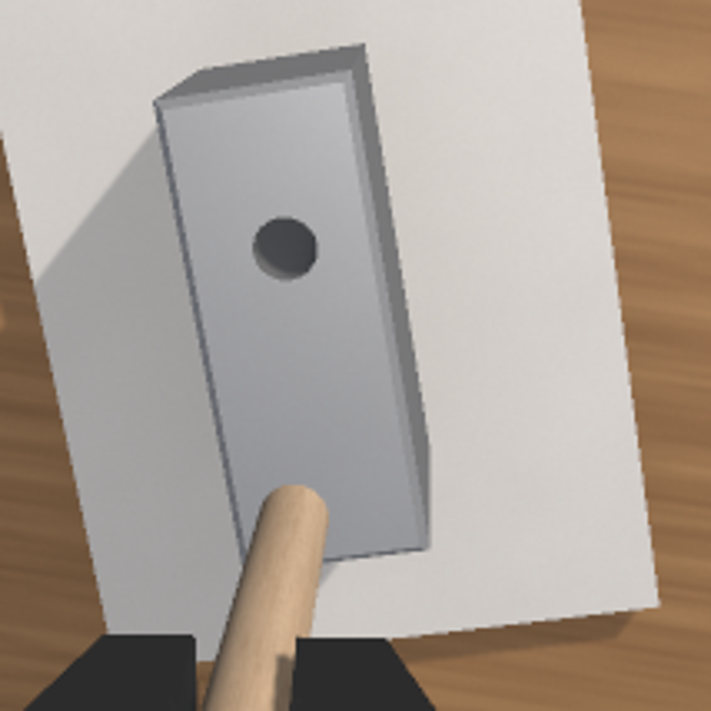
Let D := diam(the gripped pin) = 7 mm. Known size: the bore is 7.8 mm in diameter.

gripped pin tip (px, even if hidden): (294, 514)
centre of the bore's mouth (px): (285, 249)
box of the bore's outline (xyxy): [252, 217, 317, 280]
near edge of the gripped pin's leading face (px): (302, 490)
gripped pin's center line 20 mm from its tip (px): (273, 608)
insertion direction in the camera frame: [0.05, -0.18, 0.98]
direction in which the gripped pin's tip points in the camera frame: [0.04, -0.13, 0.99]
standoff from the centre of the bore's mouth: 28.2 mm
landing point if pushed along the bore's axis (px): (318, 409)
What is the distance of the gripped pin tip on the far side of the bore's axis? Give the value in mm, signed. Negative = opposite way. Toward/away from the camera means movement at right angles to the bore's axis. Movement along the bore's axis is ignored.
+18.2
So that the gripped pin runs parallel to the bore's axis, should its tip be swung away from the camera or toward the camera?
toward
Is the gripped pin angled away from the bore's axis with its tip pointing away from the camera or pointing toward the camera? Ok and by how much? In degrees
3 deg away
